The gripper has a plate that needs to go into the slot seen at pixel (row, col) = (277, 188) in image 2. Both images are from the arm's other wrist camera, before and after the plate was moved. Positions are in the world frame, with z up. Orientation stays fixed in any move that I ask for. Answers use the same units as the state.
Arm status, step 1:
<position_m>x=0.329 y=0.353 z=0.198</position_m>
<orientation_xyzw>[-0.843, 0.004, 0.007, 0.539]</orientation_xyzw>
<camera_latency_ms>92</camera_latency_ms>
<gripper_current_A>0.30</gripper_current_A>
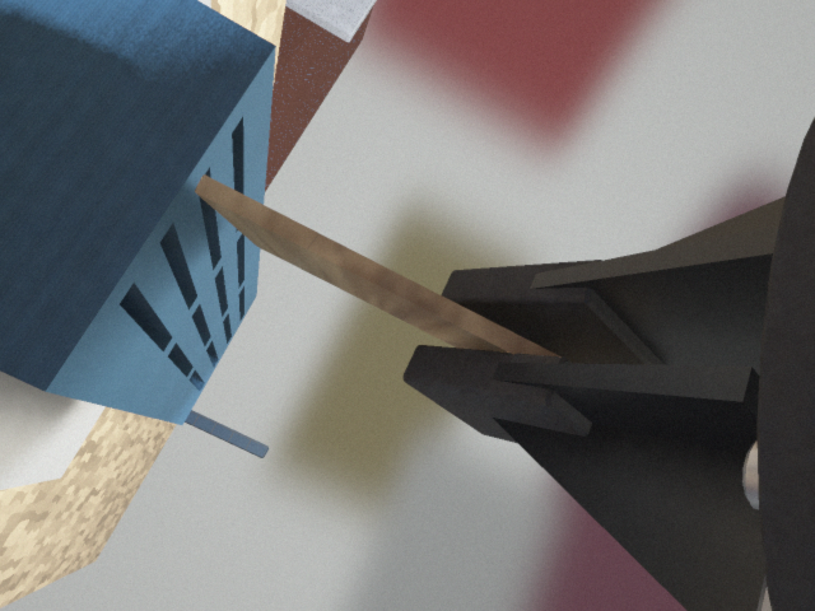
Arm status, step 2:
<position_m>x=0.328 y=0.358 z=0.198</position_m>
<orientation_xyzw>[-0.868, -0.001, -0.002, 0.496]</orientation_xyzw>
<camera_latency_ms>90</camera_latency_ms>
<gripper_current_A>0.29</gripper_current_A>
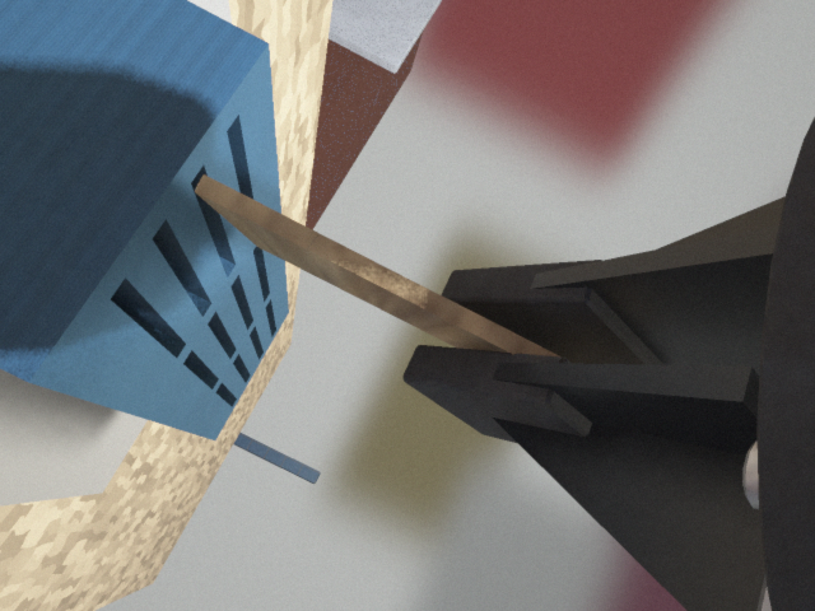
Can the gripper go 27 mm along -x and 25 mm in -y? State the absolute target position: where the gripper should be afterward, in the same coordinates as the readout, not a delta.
x=0.301 y=0.333 z=0.198
